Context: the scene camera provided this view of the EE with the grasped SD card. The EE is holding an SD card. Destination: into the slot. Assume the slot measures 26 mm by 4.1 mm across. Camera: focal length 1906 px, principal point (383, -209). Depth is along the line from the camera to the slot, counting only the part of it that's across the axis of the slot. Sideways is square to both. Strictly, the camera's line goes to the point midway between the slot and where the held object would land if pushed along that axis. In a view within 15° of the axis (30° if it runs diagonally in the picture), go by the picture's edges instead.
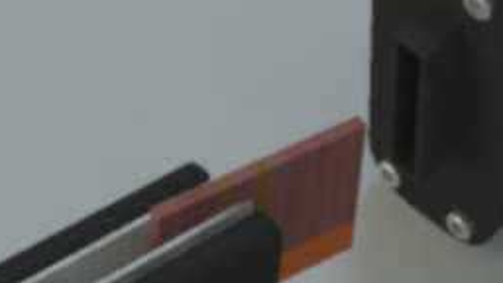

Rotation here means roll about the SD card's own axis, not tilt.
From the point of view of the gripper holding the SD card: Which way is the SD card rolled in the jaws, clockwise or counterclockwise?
clockwise
